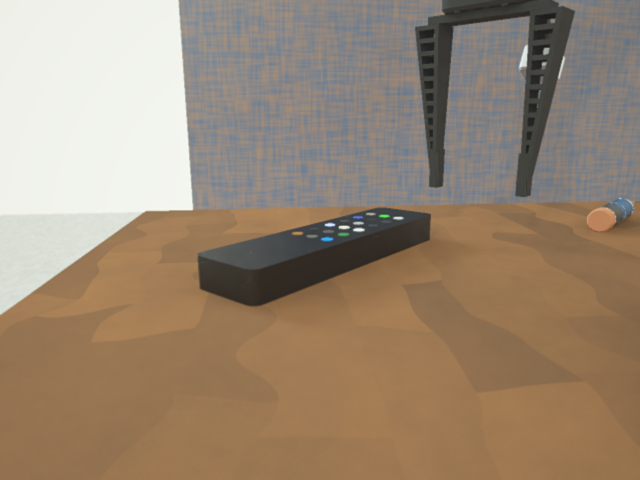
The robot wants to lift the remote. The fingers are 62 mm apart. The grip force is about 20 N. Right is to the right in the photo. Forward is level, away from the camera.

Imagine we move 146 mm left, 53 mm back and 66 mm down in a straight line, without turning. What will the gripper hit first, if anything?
The remote
